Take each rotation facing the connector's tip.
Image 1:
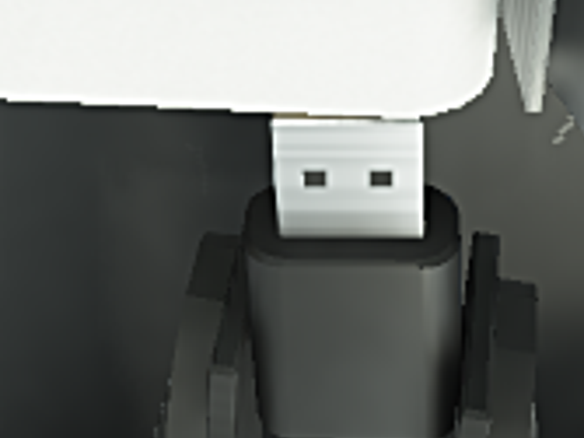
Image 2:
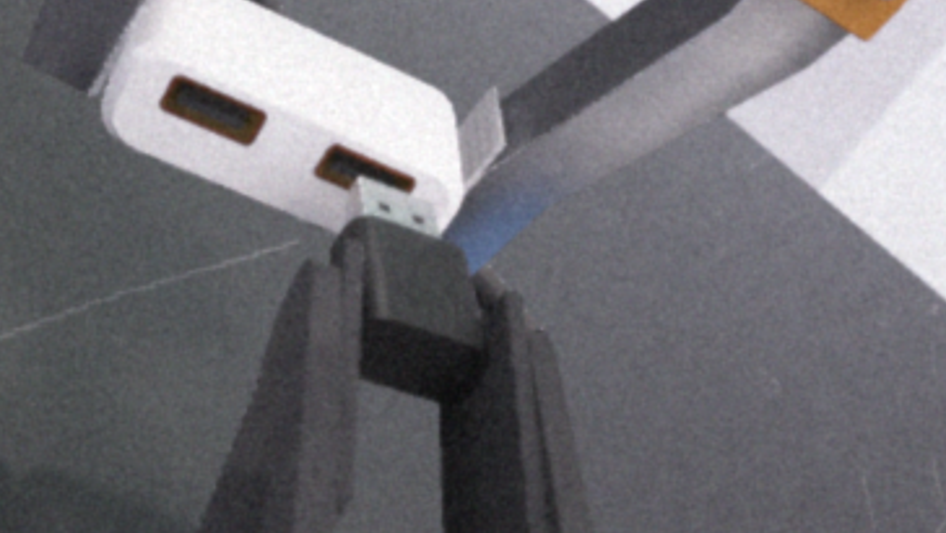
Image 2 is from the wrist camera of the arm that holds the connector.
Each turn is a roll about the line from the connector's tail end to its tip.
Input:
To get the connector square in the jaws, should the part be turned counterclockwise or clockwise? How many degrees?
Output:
clockwise, 5.8°
